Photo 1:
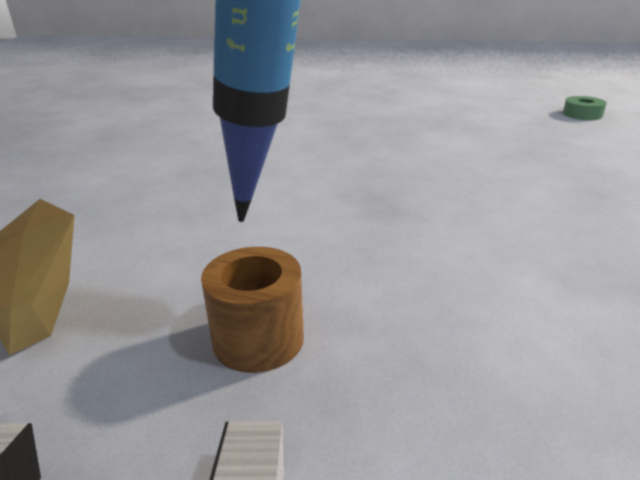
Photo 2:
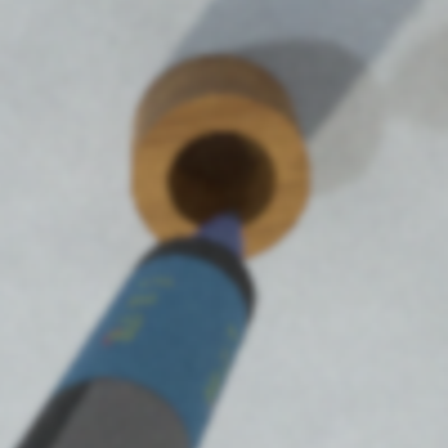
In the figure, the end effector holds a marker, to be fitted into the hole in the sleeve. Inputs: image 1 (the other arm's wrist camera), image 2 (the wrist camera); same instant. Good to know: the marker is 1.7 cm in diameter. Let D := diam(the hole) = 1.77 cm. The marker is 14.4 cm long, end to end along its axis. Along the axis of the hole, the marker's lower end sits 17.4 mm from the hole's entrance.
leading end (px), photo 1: (241,220)
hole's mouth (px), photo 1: (251,272)
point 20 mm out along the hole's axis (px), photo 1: (245,211)
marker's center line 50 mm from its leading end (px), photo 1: (255,32)
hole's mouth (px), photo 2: (222,181)
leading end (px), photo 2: (234,215)
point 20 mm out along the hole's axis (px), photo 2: (228,226)
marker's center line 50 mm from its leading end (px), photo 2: (163,350)
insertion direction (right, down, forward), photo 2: [-0.23, -0.30, 0.93]
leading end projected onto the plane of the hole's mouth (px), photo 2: (229,176)
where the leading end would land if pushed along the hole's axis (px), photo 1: (246,272)
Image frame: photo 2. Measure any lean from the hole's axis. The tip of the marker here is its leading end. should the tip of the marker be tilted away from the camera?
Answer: no
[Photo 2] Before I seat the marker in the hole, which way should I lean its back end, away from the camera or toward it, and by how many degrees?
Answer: Away from the camera, by 3.7 degrees.
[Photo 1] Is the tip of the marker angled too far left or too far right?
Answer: Too far left
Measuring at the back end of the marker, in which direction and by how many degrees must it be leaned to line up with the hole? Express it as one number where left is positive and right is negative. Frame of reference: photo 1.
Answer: +8.5°
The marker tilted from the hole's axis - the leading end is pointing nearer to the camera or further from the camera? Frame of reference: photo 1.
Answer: further
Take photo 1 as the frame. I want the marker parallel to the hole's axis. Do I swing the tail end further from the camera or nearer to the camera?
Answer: further
